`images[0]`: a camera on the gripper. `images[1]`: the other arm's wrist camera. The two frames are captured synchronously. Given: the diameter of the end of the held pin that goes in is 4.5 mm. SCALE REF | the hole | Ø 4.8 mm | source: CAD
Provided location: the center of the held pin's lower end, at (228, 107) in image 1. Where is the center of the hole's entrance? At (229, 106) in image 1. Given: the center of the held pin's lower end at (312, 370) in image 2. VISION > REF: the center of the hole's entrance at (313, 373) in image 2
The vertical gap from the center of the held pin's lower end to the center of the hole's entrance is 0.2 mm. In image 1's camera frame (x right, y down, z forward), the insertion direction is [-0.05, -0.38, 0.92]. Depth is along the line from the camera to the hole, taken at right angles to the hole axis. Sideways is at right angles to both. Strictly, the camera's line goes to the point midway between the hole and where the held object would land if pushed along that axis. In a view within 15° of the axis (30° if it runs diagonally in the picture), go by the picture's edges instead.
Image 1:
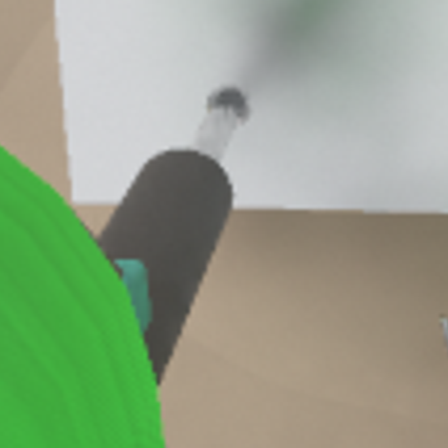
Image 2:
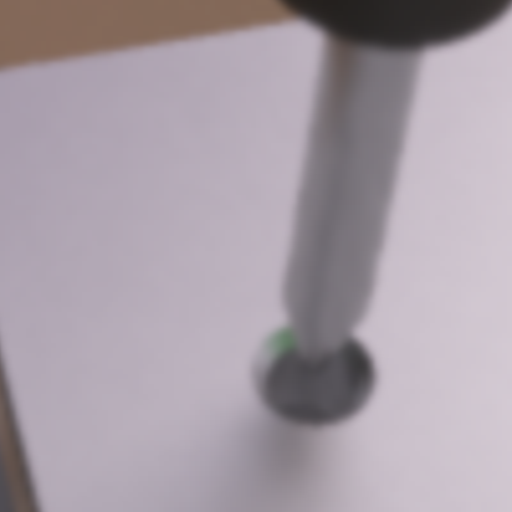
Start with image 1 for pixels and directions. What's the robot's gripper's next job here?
It's lined up and straight, so push it straight in.

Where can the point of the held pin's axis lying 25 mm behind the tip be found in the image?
(196, 170)

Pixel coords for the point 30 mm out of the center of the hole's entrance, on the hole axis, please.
(188, 184)

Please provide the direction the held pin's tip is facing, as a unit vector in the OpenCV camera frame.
[-0.05, -0.38, 0.92]

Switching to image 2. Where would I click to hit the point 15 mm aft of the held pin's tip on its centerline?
(345, 197)

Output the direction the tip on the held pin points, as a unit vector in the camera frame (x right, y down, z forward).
[0.00, 0.51, 0.86]

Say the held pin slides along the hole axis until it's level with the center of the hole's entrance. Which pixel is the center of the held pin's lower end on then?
(312, 372)

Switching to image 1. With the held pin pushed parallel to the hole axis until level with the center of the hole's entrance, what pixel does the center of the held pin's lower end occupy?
(228, 107)
